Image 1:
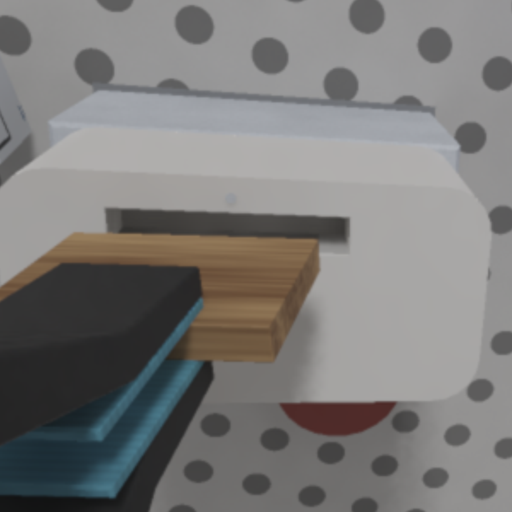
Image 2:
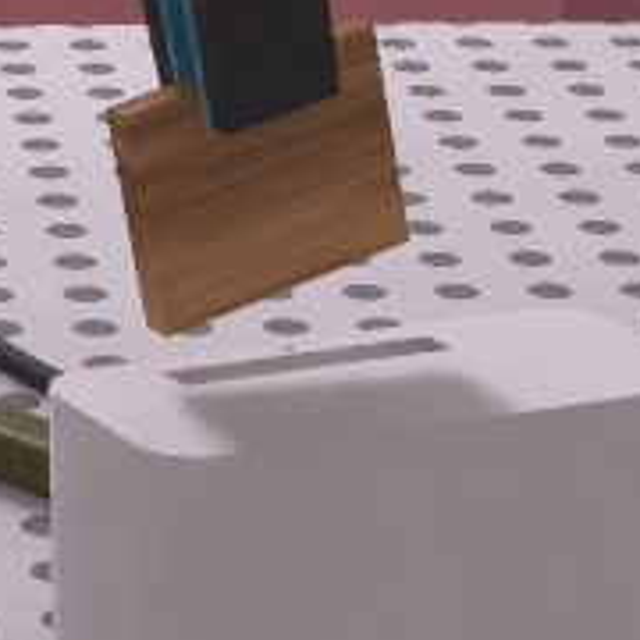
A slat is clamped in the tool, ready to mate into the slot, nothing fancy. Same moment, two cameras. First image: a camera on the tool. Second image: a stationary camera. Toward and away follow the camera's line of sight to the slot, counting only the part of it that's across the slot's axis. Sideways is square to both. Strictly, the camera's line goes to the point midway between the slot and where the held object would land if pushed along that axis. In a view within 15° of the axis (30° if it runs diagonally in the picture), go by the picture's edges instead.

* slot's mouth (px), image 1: x=231, y=232
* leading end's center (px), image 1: x=198, y=251
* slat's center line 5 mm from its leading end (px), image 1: x=189, y=261
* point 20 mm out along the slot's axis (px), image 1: x=223, y=264
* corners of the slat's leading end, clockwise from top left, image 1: x=74, y=231, x=318, y=239, x=320, y=269, x=80, y=262
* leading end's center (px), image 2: x=279, y=284
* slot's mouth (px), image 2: x=308, y=360
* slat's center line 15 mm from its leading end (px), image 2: x=263, y=194
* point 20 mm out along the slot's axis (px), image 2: x=308, y=233
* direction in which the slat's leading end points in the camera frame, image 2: [0.20, 0.92, 0.33]
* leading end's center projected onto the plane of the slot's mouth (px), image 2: x=280, y=364
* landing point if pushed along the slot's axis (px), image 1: x=205, y=231
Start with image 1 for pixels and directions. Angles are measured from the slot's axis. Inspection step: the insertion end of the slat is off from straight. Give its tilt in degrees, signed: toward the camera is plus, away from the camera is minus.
8°
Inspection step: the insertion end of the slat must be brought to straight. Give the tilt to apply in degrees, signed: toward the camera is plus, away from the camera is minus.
-8°
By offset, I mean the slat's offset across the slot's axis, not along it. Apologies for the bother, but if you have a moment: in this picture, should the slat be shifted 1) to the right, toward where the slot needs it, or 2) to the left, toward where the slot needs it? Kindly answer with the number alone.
1
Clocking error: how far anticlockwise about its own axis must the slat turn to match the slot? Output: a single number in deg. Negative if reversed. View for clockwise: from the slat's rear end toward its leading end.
-4
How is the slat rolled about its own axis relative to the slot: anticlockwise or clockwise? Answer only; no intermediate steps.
anticlockwise
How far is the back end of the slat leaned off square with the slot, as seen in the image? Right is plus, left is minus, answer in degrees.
-10°
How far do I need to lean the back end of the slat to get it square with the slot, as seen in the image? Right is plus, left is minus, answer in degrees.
10°
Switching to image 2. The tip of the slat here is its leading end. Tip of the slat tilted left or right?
Right
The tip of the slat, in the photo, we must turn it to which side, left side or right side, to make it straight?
left
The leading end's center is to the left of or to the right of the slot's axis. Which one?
left
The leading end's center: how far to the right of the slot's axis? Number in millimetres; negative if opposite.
-4.3
